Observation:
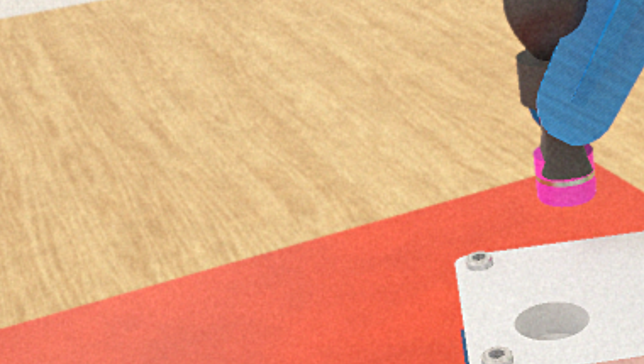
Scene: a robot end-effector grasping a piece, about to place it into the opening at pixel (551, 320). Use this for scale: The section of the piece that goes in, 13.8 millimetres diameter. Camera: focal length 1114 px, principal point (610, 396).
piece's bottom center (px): (567, 195)
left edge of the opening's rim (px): (514, 324)
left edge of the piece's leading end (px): (539, 197)
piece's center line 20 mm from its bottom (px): (559, 112)
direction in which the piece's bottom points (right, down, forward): [0.06, 0.82, 0.56]
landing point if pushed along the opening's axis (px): (570, 230)
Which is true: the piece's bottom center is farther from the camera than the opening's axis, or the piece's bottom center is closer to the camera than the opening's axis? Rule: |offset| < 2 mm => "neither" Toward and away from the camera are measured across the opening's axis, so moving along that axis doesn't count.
farther
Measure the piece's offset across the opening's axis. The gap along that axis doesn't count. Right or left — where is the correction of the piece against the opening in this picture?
Left
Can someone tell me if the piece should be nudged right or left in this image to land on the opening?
It should be nudged left.
